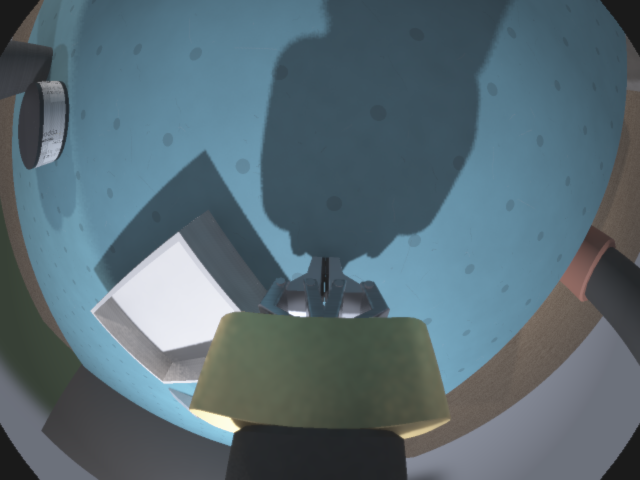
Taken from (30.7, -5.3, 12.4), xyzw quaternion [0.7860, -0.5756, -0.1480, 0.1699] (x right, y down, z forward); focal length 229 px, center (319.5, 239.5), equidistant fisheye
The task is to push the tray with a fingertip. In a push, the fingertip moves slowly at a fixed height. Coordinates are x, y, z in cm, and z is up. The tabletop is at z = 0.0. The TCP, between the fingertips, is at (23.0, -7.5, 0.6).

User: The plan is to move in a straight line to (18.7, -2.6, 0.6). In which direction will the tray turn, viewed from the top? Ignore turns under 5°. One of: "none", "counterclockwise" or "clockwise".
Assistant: none

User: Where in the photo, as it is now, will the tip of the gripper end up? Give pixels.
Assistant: (241, 299)

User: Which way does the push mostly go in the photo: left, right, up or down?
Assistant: left

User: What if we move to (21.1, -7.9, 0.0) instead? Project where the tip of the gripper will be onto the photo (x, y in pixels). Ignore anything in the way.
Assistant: (322, 290)

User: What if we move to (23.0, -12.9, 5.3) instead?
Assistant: (420, 345)
